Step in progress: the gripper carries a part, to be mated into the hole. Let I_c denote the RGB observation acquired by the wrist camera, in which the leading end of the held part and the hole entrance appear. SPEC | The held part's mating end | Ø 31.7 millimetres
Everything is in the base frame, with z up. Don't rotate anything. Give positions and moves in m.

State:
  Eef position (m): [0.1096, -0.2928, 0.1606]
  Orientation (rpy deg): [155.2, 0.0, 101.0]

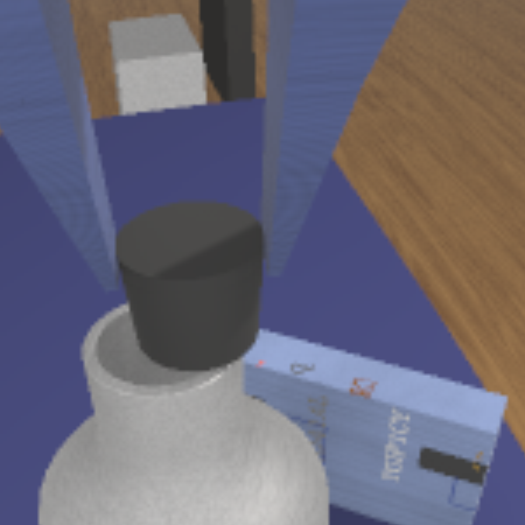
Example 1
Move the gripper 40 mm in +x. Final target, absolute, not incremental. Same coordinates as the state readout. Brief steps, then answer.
Now at [0.1096, -0.2928, 0.1606]
Move by [0.0400, 0.0000, 0.0000]
x: 0.1096 + 0.0400 = 0.1496
y: -0.2928 + 0.0000 = -0.2928
z: 0.1606 + 0.0000 = 0.1606
Answer: [0.1496, -0.2928, 0.1606]
